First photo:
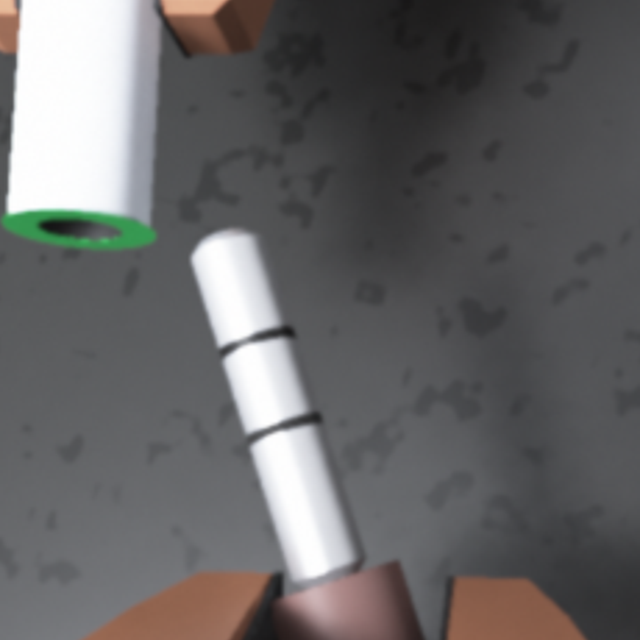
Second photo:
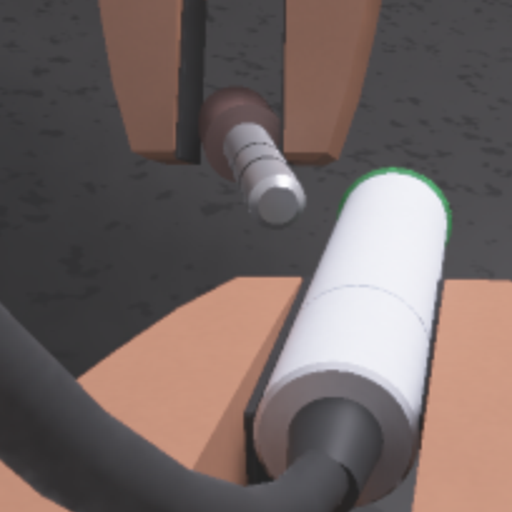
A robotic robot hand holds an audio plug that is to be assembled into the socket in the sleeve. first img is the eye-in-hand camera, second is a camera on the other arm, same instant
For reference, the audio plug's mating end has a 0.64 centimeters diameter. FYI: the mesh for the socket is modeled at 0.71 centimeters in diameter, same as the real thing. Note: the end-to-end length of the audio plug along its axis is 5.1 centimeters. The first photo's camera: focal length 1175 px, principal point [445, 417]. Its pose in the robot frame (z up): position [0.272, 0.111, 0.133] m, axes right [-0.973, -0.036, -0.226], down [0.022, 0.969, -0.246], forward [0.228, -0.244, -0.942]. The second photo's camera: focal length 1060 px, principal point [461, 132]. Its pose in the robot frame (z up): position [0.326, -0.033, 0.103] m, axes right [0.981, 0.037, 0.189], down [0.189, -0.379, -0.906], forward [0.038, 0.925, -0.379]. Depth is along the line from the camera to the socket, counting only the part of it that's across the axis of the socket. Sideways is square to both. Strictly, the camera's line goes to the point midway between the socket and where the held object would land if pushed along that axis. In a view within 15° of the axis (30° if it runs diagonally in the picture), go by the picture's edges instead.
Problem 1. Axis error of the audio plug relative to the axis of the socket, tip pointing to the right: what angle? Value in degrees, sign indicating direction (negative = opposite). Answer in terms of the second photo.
17
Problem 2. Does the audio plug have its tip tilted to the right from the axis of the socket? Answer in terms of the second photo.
yes
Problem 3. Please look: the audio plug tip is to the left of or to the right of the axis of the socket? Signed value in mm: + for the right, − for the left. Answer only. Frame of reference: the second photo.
-13
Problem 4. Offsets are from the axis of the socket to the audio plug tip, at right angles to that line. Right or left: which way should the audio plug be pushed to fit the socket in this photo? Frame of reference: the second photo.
It should be pushed to the right.
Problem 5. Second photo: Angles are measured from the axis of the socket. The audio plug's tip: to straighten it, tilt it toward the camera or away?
Away, by 10°.
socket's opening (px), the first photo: [80, 229]
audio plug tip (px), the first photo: [225, 239]
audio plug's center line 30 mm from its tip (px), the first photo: [333, 580]
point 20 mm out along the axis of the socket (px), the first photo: [66, 461]
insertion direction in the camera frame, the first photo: [0.02, -0.99, 0.12]
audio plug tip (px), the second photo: [278, 204]
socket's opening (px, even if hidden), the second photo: [394, 222]
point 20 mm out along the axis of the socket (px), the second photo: [408, 170]
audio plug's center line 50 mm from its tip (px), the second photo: [231, 115]
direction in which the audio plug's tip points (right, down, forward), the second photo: [0.31, 0.22, -0.93]
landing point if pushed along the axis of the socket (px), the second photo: [276, 208]
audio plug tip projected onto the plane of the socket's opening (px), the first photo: [225, 225]
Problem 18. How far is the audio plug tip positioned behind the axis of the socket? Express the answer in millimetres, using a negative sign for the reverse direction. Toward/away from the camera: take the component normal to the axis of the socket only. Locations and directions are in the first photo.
-5
